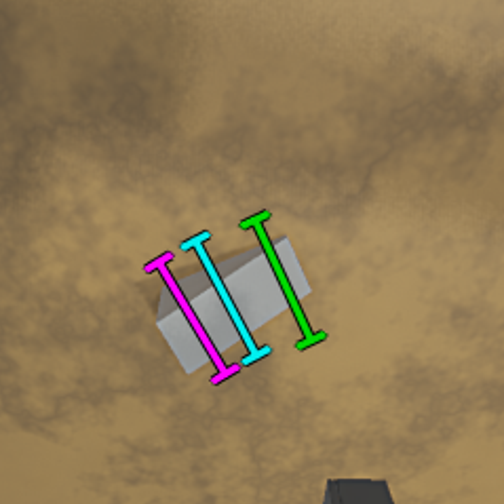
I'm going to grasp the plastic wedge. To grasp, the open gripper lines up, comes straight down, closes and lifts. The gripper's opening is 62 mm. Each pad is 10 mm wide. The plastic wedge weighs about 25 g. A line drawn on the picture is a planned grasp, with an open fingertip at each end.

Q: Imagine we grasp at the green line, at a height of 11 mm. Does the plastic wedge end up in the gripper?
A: No.
